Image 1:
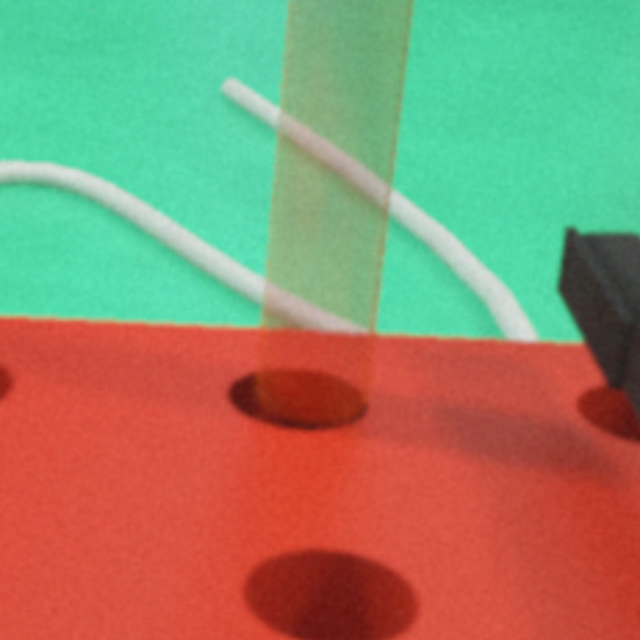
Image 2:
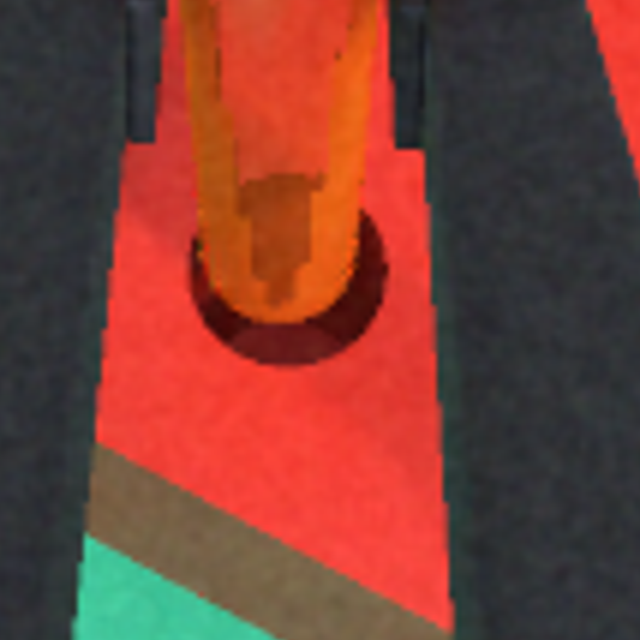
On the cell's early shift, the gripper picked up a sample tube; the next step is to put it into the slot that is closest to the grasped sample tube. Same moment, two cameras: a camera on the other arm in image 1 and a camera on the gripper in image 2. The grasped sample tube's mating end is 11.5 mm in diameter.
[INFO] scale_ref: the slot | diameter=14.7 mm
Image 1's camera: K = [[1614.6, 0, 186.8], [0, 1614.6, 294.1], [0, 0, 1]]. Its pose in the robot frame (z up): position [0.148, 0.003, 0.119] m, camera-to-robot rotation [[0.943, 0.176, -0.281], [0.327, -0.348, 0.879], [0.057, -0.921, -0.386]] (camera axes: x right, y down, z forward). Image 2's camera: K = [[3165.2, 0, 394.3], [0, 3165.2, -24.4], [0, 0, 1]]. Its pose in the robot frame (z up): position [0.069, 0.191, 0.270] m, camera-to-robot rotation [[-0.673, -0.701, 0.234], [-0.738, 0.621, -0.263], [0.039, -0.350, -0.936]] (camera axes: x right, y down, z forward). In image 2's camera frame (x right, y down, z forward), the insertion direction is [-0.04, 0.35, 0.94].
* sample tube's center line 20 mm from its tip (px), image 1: [329, 218]
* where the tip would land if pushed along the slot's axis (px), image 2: [279, 250]

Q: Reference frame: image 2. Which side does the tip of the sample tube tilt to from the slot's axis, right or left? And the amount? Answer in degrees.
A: 0°

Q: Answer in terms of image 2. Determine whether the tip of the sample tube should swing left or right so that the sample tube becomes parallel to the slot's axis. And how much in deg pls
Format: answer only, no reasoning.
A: 0°
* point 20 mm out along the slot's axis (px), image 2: [290, 191]
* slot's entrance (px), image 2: [287, 269]
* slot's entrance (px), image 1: [297, 398]

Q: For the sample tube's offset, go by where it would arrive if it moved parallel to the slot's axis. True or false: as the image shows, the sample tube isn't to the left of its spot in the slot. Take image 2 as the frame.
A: False

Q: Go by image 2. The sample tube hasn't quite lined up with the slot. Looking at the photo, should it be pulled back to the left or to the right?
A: It should be pulled back to the right.
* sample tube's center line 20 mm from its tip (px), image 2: [279, 170]
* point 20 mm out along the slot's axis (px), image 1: [314, 216]
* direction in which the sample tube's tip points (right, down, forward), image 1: [-0.06, 0.92, 0.38]

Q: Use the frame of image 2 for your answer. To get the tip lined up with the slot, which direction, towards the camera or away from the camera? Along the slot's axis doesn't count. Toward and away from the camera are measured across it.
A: towards

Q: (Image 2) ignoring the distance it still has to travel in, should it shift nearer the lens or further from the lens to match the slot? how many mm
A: nearer the lens, 1.4 mm
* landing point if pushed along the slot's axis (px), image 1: [310, 403]
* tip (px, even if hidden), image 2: [279, 250]
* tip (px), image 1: [310, 401]

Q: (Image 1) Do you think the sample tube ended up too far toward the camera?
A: Yes

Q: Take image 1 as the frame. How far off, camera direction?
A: 0.8 mm too close to the camera.
